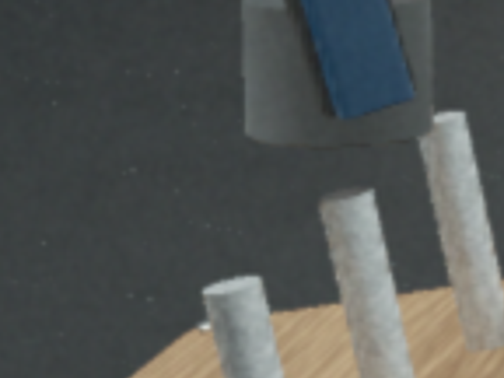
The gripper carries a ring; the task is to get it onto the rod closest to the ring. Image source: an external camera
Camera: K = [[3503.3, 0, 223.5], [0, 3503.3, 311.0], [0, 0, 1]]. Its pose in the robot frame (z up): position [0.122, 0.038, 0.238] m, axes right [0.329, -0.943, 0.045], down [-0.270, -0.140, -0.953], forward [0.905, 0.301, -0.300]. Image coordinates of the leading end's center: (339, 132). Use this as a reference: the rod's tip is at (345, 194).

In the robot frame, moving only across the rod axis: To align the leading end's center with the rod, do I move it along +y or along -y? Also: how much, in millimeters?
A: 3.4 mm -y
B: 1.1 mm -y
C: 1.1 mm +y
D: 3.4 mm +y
B
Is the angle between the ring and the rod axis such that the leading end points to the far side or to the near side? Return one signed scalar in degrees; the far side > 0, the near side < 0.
0
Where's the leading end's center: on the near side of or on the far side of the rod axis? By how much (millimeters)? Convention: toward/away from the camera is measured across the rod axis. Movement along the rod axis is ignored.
Hard to tell from this view: somewhere between 3.0 mm to the near side and 9.0 mm to the far side. A closer look or another angle would help.
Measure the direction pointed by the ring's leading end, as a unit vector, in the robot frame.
[-0.06, -0.10, -0.99]
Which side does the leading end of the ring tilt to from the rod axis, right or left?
Left
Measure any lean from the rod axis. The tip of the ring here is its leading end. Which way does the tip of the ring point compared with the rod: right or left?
Left
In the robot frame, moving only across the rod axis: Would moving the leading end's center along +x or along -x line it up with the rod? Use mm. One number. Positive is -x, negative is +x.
6.6
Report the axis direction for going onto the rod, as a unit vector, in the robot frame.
[0.00, -0.29, -0.96]
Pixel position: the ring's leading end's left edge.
(246, 135)
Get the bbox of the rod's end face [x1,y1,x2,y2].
[318, 186, 371, 202]
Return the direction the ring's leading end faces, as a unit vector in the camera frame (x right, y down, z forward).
[0.03, 0.98, 0.21]
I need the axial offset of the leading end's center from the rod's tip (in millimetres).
7.7 mm
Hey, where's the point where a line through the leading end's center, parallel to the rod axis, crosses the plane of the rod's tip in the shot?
(351, 184)
